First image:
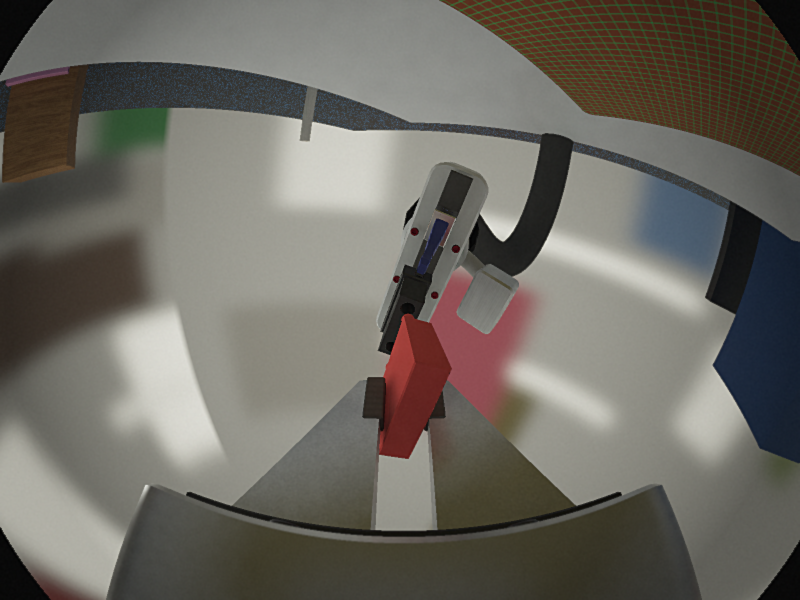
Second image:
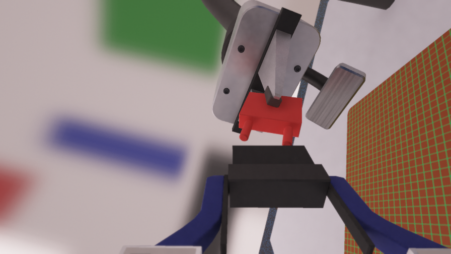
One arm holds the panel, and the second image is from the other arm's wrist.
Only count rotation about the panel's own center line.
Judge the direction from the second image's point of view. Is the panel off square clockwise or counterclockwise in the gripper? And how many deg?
Counterclockwise, 18 deg
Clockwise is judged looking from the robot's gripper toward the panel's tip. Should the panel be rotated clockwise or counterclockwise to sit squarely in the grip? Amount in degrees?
Counterclockwise, 18 deg
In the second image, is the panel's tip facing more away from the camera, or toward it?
Toward
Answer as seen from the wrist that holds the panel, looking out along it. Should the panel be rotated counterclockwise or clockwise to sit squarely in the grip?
Counterclockwise
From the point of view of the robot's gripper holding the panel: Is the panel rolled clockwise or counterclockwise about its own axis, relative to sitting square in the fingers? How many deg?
Clockwise, 18 deg
